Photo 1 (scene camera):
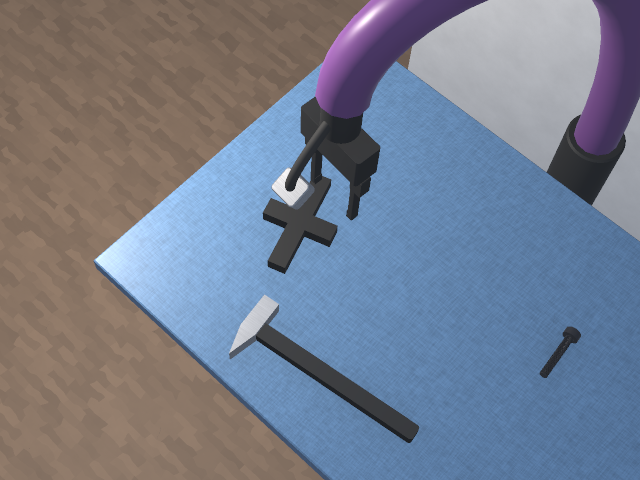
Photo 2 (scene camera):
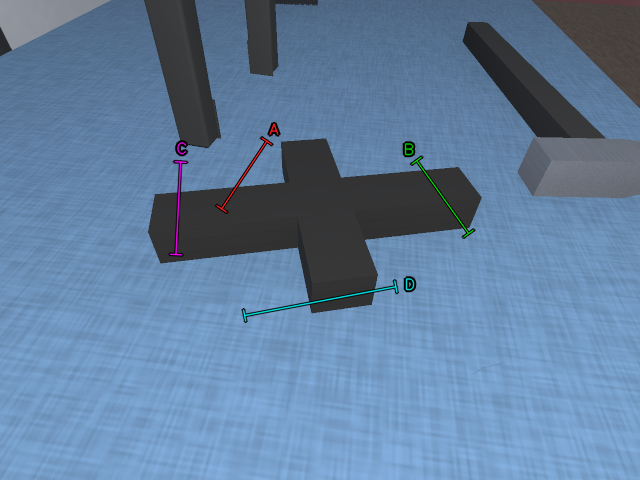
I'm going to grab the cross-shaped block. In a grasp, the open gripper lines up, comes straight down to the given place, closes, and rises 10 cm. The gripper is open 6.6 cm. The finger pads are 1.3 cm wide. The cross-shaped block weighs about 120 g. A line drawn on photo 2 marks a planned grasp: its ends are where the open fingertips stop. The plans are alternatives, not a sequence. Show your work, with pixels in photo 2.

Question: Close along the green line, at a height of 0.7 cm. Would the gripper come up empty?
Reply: Open fingertips: [416, 160] and [468, 233]
Way in: clear.
The fingers overlap it by 1.4 cm from their tips.
Width at the pads: 2.6 cm
Once gripped, the pads press on it head-on.
Weight: about 120 g
Center of mass: [319, 211], 7.0 cm horizontally from the middle of where it's gripped
The pads can hold that.
Answer: No.

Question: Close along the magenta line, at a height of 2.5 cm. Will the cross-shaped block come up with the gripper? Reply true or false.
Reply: Open fingertips: [180, 162] and [175, 254]
Way in: clear.
Between the pads: nothing. They close 0.5 cm short of it.
Answer: false

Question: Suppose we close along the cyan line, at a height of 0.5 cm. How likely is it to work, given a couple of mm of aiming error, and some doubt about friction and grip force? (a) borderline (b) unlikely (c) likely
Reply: Open fingertips: [244, 315] and [395, 286]
Way in: clear.
The fingers overlap it by 1.6 cm from their tips.
Width at the pads: 2.7 cm
Once gripped, the pads press on it head-on.
Weight: about 120 g
Center of mass: [319, 211], 5.0 cm horizontally from the middle of where it's gripped
The pads can hold that.
Answer: c
